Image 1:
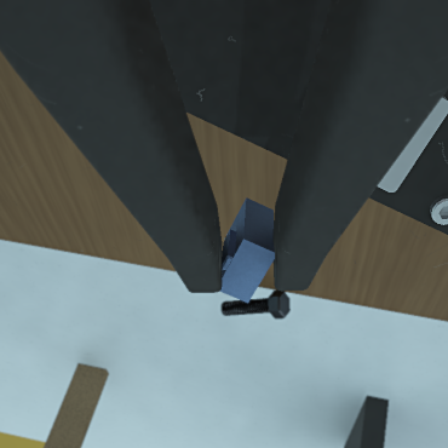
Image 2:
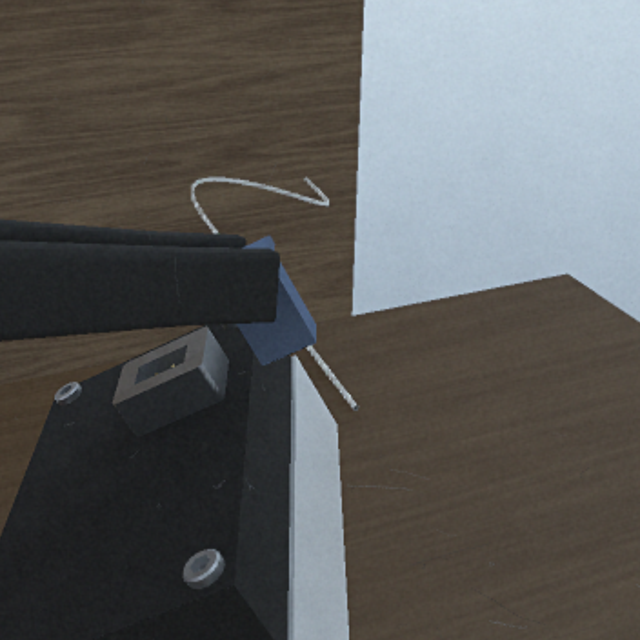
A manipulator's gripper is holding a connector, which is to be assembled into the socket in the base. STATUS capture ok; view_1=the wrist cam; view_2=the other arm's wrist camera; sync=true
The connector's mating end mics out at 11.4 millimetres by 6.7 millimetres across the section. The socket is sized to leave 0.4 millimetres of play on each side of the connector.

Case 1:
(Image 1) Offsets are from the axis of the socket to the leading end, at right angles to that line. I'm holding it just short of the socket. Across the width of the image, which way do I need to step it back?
To the right.
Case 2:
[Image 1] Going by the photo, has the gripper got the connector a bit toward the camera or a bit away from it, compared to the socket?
A bit away from the camera, 14 mm.
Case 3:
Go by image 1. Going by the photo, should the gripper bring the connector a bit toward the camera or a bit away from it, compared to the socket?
A bit toward the camera, 14 mm.
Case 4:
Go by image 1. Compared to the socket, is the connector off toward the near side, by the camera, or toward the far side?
Toward the far side, 14 mm.
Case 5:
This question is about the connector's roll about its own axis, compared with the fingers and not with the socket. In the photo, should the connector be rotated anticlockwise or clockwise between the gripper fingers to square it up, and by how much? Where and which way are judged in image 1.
It should be rotated 27° anticlockwise between the fingers.
